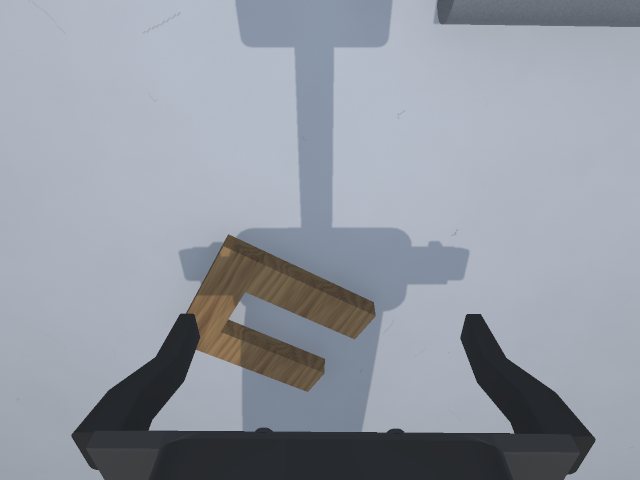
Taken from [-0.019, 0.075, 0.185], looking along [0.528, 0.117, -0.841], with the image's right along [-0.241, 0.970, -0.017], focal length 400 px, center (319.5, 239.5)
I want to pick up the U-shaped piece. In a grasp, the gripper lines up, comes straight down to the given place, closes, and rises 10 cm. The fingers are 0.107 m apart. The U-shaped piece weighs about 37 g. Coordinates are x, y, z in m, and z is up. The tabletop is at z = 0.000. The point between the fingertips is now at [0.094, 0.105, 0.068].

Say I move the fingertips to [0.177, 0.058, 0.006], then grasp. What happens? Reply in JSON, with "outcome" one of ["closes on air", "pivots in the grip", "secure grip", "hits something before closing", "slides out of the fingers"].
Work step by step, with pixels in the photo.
Open fingertips: [137, 335] and [306, 335]
Their height above the table: 0.006 m
Way in: clear.
The fingers overlap it by 0.006 m from their tips.
Width at the pads: 0.056 m
Once gripped, the pads press on it about 20° from head-on.
Weight: about 37 g
Center of mass: [263, 318], 0.034 m horizontally from the middle of where it's gripped
The pads can hold that.
Answer: {"outcome": "secure grip"}

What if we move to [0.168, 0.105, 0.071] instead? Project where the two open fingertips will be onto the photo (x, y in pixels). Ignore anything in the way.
[184, 434] and [399, 436]

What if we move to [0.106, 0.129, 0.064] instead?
[252, 349] and [499, 350]

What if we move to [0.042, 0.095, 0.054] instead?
[191, 194] and [486, 193]

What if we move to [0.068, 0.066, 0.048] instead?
[119, 228] and [385, 227]
